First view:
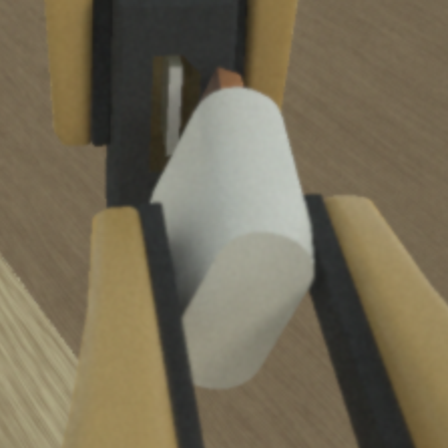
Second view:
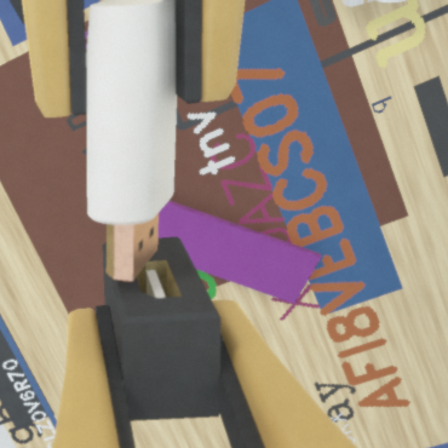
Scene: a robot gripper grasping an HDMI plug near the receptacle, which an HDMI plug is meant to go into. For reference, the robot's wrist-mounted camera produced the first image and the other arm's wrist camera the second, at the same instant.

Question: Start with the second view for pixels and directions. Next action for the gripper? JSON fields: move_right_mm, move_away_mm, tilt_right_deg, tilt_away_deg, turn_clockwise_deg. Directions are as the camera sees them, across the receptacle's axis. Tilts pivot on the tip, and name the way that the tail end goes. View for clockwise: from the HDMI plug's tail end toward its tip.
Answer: {"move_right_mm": 3.6, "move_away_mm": 0.2, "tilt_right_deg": -2, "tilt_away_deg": 0, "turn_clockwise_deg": -22}
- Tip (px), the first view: (208,125)
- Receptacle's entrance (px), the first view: (174,115)
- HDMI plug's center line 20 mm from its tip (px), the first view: (223,215)
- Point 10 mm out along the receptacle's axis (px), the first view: (183,155)
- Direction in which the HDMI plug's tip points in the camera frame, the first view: [0.14, -0.50, 0.85]
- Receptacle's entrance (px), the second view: (155,278)
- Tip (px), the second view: (130,264)
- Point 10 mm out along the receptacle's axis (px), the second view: (154,214)
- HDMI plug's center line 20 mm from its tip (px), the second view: (132,130)
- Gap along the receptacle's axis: 2.4 mm
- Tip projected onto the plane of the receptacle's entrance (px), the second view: (131,279)
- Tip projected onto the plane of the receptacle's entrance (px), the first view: (206,116)
